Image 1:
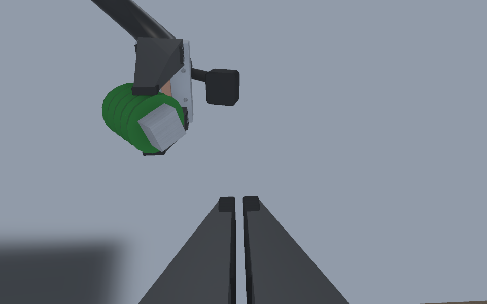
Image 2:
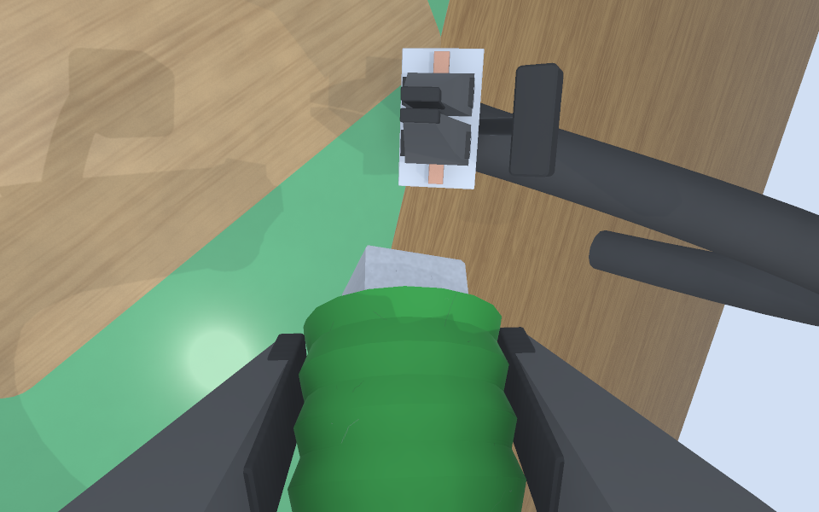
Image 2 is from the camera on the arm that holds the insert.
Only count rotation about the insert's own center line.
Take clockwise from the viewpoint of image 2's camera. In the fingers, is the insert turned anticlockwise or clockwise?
Clockwise
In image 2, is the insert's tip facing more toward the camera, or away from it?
Away
